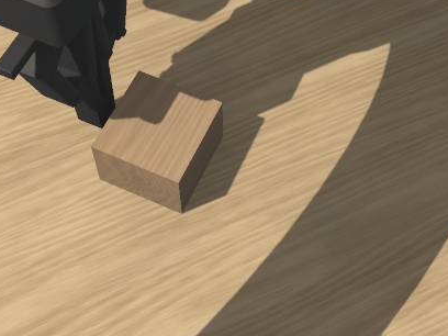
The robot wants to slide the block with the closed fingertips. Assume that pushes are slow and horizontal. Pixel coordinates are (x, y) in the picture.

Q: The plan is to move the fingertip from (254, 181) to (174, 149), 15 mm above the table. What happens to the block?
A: It slides along with almost no turn.
